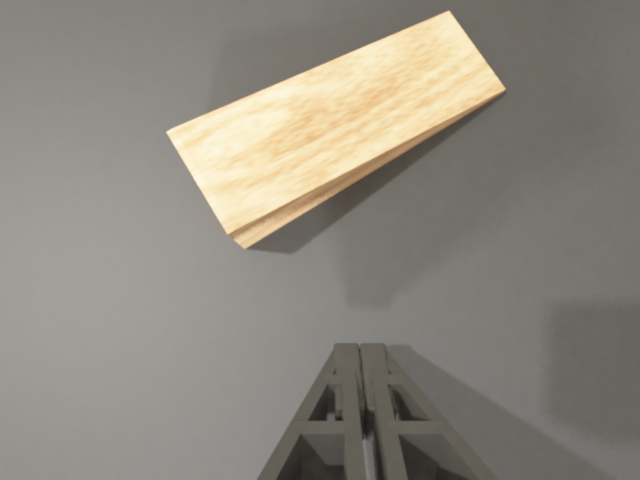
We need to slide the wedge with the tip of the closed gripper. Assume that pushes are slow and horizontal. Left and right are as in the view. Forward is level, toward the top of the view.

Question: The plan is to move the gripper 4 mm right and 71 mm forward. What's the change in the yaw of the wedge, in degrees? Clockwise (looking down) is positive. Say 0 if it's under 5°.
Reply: -23
